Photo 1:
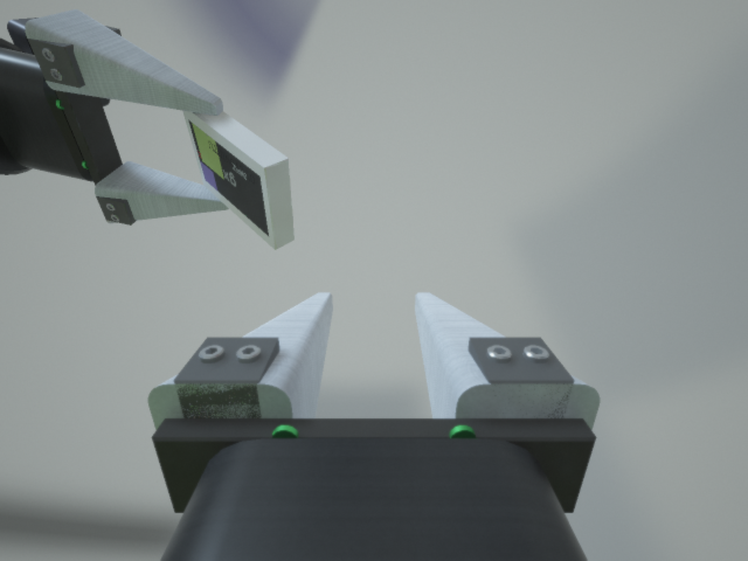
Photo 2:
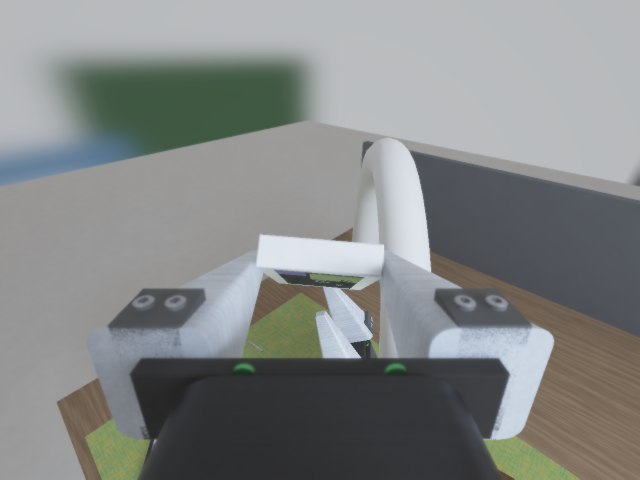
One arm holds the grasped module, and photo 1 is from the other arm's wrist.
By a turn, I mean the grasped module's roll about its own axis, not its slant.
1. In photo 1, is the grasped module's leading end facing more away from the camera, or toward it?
Toward
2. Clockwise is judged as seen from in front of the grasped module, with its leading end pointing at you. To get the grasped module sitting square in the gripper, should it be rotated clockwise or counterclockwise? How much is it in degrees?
Clockwise, 5 degrees
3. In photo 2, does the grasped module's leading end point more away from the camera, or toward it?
Away
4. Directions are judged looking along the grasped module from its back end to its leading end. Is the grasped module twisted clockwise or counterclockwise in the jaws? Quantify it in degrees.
Clockwise, 5 degrees
